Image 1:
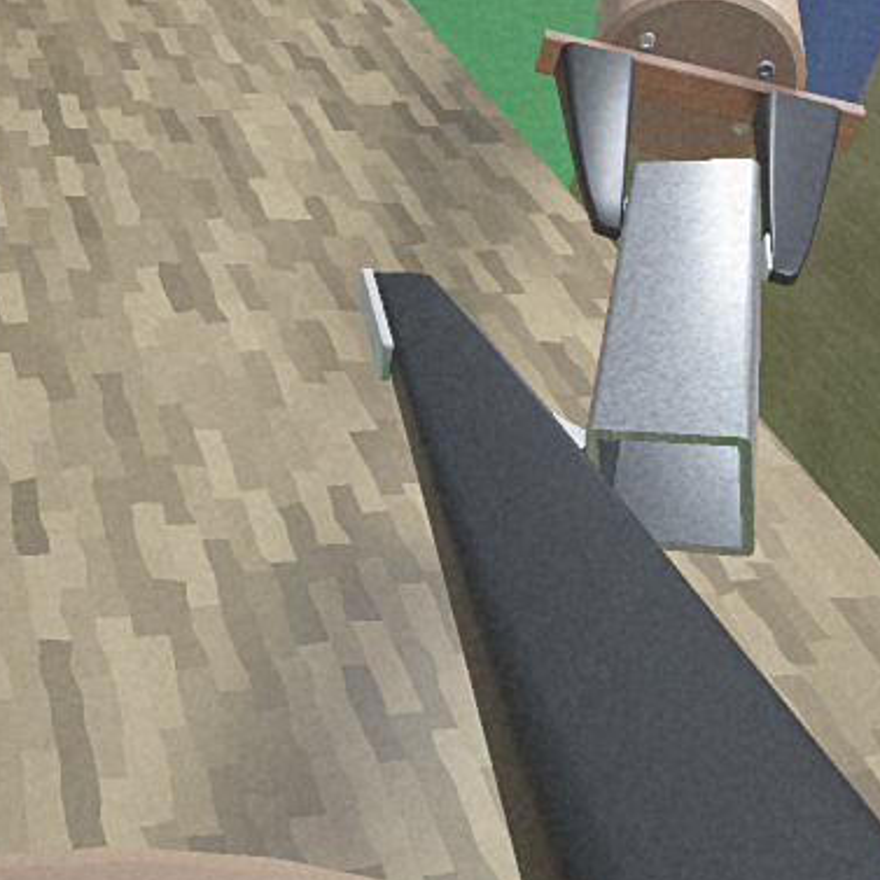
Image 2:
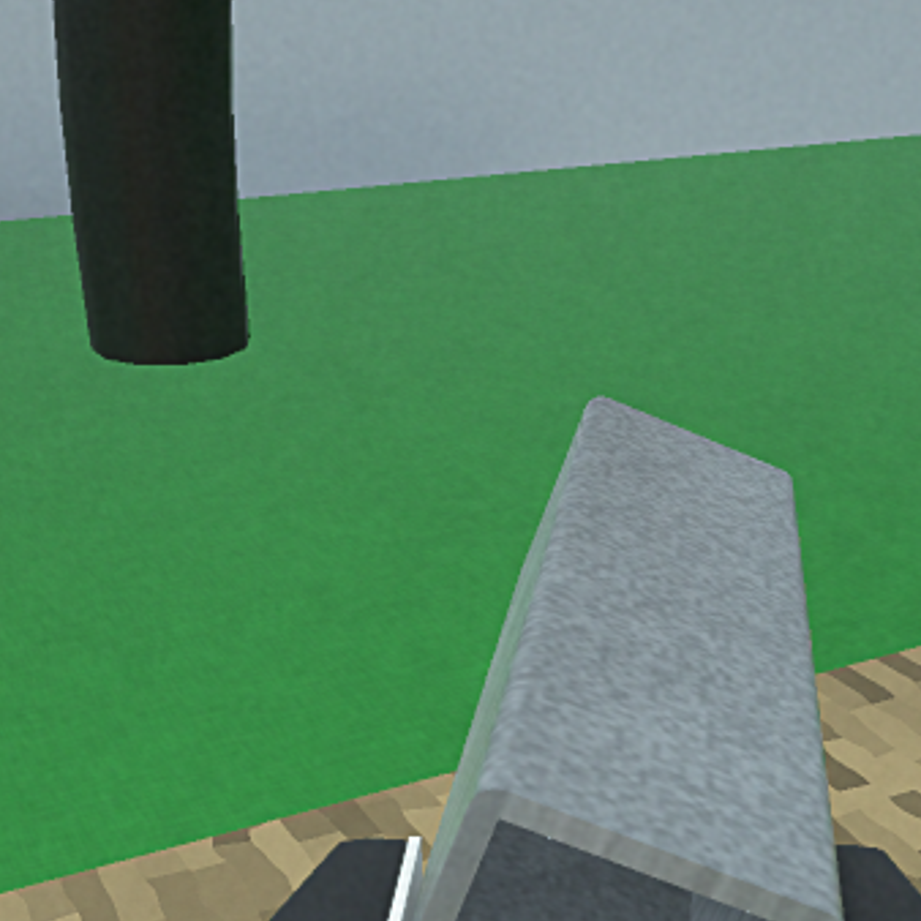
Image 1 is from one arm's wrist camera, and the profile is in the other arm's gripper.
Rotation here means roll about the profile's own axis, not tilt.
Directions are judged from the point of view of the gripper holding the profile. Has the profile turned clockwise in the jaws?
Yes
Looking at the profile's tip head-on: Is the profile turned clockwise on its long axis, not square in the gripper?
No
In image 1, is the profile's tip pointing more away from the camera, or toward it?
Toward
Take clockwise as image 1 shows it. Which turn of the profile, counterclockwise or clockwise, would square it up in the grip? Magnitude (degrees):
21 deg clockwise
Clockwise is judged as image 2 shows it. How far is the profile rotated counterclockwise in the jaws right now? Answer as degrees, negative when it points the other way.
-21
